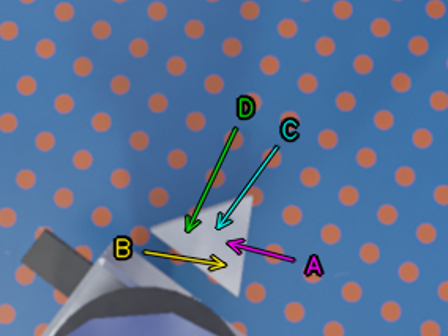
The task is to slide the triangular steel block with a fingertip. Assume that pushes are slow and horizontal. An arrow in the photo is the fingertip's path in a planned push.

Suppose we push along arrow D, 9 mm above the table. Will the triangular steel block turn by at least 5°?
Yes.
